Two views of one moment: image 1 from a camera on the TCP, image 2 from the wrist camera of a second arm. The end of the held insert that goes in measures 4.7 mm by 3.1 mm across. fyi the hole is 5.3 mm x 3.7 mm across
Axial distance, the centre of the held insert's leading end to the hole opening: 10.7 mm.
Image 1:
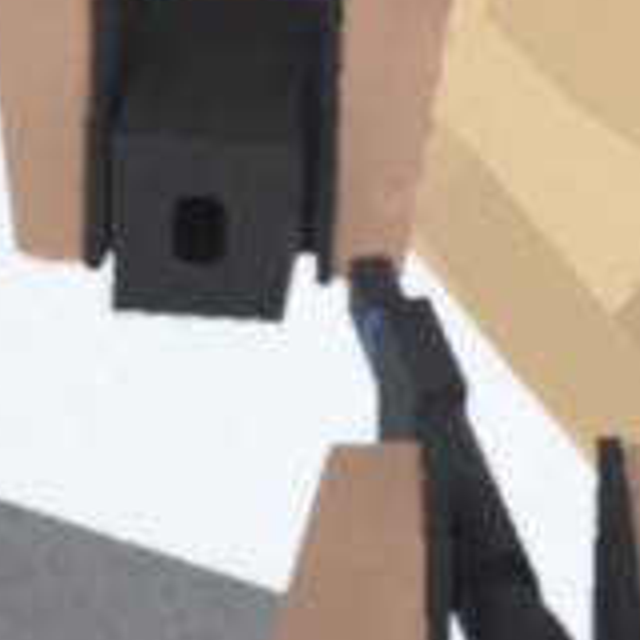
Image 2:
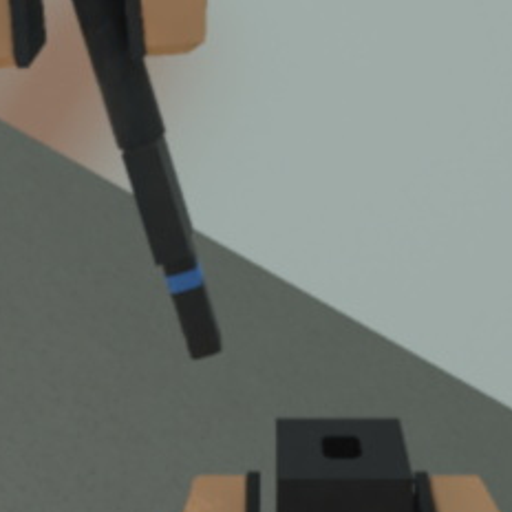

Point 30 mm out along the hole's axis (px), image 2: [343, 138]
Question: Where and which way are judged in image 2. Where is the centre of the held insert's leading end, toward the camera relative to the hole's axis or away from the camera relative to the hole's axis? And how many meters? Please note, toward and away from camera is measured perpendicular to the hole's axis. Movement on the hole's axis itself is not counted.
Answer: Toward, 0.0028 m
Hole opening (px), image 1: [199, 230]
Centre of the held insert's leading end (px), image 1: [368, 285]
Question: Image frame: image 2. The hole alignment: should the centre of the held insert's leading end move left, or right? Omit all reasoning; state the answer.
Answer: Right
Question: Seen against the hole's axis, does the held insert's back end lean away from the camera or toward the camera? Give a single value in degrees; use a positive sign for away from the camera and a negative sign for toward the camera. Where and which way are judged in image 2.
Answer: 0
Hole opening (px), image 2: [341, 447]
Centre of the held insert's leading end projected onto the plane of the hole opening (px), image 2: [207, 458]
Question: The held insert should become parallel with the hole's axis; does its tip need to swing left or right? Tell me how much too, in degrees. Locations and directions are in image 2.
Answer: Left, 16°
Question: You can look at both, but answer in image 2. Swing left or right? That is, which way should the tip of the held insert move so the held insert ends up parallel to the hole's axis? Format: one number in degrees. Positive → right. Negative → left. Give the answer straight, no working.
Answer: -16
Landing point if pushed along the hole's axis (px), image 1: [381, 208]
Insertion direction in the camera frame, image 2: [0.00, 0.99, 0.14]
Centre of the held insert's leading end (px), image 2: [206, 348]
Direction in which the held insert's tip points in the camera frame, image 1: [-0.23, -0.32, 0.92]
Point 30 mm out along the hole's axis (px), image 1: [131, 470]
